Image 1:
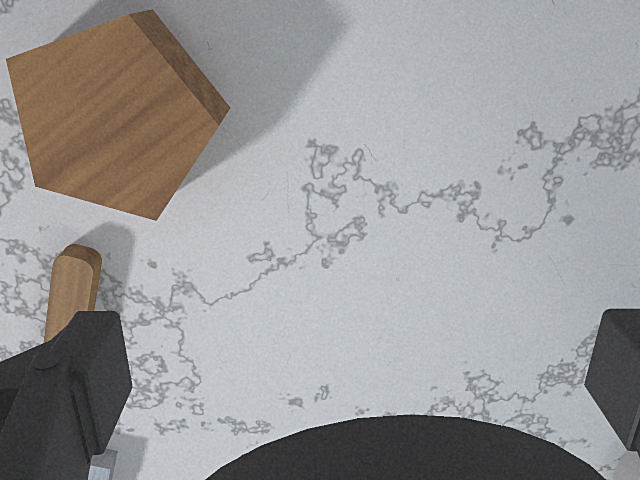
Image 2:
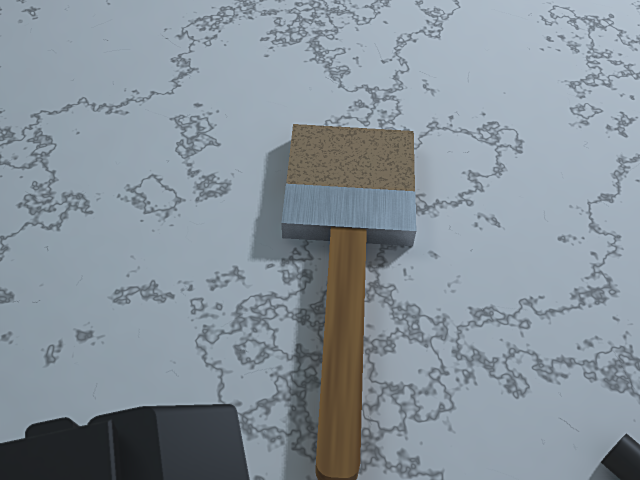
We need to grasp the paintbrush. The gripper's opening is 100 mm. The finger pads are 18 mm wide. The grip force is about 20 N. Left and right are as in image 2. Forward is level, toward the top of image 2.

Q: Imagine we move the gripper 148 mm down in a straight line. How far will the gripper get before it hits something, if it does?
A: About 106 mm
